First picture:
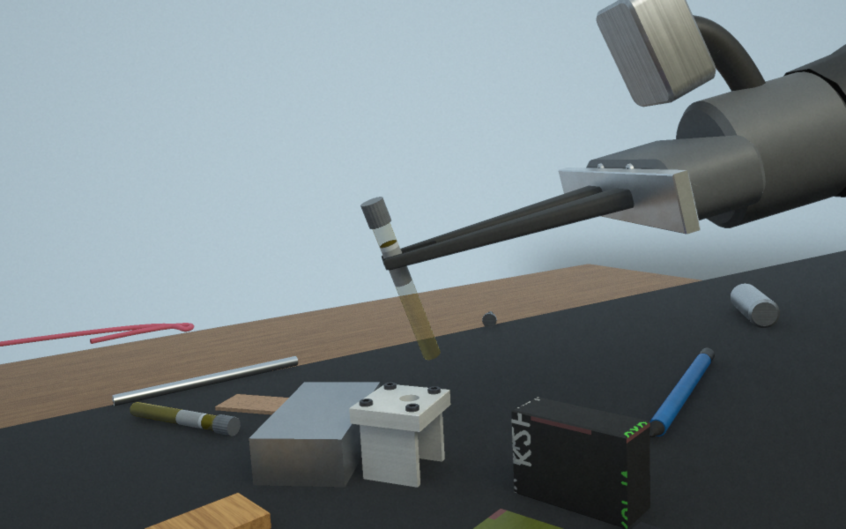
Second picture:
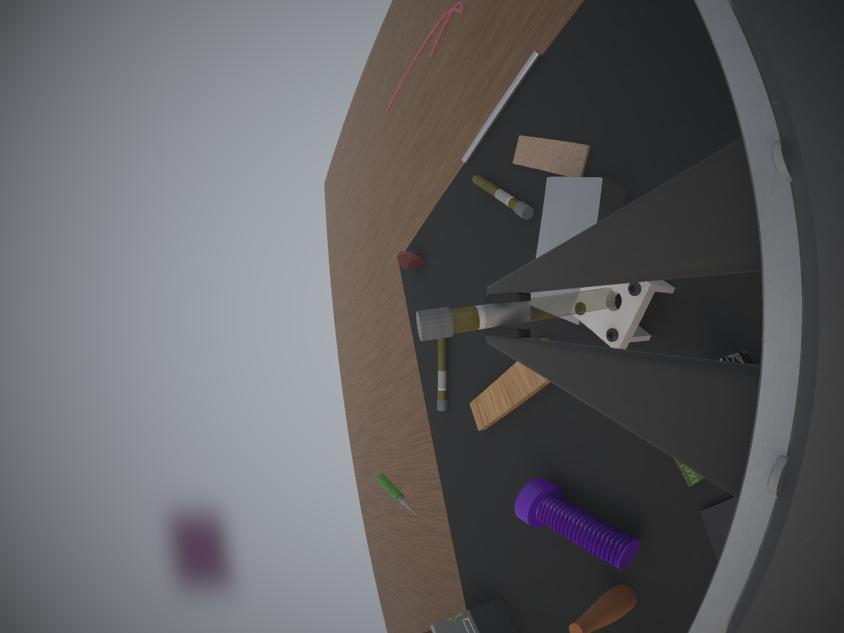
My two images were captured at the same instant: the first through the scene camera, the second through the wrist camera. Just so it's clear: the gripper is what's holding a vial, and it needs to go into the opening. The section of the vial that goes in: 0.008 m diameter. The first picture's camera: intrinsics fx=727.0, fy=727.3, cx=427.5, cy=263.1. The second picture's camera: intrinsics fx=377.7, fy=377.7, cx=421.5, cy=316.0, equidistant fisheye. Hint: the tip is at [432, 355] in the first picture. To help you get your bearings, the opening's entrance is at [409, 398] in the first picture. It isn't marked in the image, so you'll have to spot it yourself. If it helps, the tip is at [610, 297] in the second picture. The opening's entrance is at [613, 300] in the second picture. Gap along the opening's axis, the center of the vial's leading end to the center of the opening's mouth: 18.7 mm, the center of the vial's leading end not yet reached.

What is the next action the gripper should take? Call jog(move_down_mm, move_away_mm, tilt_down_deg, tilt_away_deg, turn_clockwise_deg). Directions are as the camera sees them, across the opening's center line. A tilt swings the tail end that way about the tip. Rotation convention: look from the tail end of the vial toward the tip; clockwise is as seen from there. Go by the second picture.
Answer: jog(1.3, 11.5, -9, -18, 0)

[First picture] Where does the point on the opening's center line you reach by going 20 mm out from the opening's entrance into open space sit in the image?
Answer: [406, 355]

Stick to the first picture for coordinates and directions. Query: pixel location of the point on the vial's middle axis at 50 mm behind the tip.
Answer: [393, 256]

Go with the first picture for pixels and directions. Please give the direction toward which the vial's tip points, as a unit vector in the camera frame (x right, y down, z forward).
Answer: [0.34, 0.89, 0.32]

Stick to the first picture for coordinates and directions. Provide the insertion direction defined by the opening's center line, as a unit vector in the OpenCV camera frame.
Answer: [0.05, 0.99, 0.15]

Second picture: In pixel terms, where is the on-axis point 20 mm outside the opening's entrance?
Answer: [586, 299]

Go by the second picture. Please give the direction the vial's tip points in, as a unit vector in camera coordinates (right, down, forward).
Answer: [0.98, -0.14, 0.13]

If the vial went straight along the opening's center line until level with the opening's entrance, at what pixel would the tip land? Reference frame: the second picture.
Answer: [634, 299]

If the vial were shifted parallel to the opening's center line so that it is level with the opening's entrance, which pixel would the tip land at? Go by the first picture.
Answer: [434, 395]
